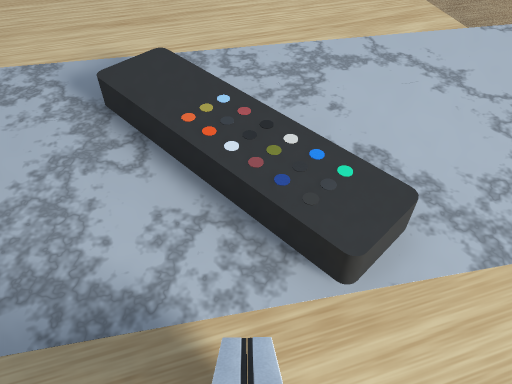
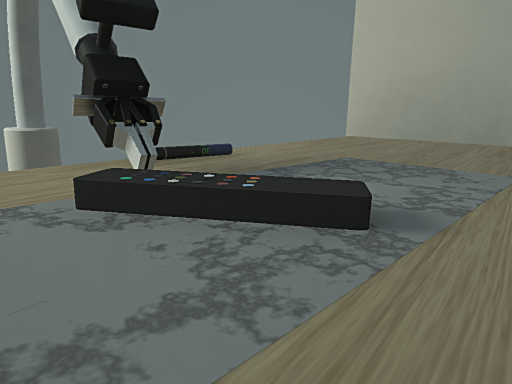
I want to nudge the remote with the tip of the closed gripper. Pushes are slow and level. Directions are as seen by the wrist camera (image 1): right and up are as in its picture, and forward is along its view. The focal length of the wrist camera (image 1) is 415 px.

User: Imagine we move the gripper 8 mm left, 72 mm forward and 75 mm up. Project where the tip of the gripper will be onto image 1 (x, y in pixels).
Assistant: (233, 152)

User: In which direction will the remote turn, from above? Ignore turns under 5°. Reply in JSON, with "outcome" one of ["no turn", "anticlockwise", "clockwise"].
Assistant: {"outcome": "anticlockwise"}

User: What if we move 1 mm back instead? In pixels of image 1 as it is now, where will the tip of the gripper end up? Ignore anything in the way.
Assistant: (247, 373)

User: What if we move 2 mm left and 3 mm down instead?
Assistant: (241, 383)

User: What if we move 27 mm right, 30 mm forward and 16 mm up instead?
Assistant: (319, 295)
